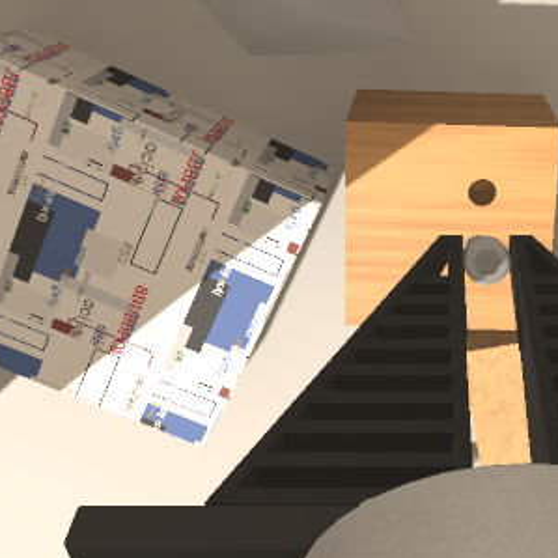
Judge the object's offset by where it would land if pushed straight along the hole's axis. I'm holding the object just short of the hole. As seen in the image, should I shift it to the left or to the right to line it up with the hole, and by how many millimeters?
To the right, 3.0 mm
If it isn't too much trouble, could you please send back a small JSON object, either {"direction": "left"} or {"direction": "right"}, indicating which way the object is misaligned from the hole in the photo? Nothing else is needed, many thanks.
{"direction": "left"}
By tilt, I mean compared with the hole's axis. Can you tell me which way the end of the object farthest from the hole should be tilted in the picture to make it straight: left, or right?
Left
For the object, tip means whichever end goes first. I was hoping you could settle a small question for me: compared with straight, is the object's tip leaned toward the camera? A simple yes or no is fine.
No
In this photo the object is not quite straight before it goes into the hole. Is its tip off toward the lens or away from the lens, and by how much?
Away from the lens, 17°
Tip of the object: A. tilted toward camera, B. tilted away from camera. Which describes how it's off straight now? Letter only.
B
